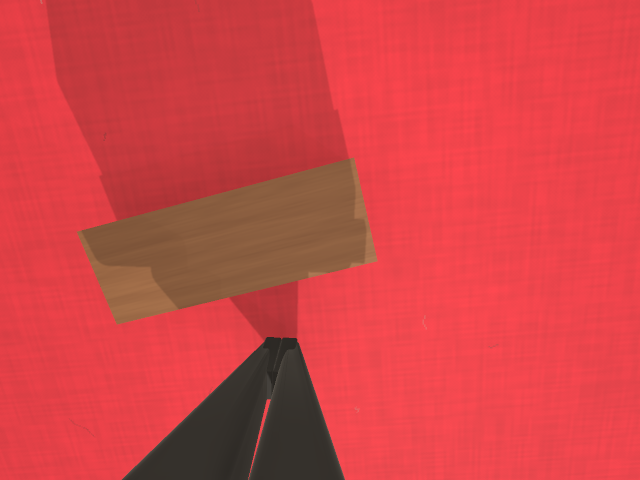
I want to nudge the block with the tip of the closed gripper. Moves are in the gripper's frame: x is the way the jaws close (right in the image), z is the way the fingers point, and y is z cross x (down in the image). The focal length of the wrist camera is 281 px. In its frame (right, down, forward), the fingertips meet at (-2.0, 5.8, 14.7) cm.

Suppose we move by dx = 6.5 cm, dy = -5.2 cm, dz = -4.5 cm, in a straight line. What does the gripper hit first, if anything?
Nothing

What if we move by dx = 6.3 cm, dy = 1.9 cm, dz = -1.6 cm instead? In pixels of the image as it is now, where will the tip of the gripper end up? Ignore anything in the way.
(407, 408)

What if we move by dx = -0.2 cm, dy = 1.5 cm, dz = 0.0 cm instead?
(277, 374)

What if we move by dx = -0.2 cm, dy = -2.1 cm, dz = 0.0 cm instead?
(277, 312)
